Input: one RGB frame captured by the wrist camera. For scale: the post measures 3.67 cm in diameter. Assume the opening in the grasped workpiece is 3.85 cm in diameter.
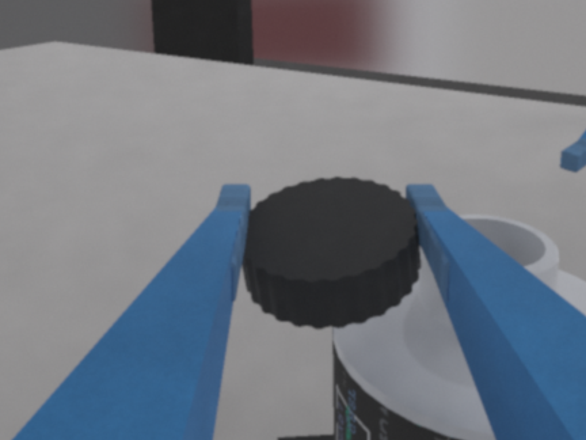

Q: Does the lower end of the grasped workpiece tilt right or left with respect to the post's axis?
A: Right
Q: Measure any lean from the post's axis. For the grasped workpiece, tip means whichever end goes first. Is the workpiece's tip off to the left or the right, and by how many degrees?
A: The right, 5°
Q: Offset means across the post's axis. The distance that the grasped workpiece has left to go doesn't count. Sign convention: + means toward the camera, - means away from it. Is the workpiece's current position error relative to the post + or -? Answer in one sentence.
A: The error is +.
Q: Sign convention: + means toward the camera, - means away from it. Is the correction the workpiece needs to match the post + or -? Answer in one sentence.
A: The correction is -.
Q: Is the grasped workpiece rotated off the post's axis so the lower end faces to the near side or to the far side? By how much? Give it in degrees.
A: Far side, 9°
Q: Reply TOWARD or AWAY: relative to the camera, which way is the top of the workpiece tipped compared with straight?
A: TOWARD
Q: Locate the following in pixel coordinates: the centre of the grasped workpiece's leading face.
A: (331, 265)
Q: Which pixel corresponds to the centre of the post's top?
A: (487, 241)
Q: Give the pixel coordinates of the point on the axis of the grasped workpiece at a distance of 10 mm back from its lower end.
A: (327, 229)
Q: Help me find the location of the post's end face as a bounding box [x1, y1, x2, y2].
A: [422, 214, 556, 273]
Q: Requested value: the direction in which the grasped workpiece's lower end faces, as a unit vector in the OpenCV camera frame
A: [0.13, 0.94, 0.32]
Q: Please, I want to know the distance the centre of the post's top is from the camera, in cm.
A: 19.2 cm
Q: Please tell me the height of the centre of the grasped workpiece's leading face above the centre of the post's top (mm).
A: 6 mm
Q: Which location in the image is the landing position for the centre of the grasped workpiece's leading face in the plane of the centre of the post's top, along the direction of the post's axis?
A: (332, 287)
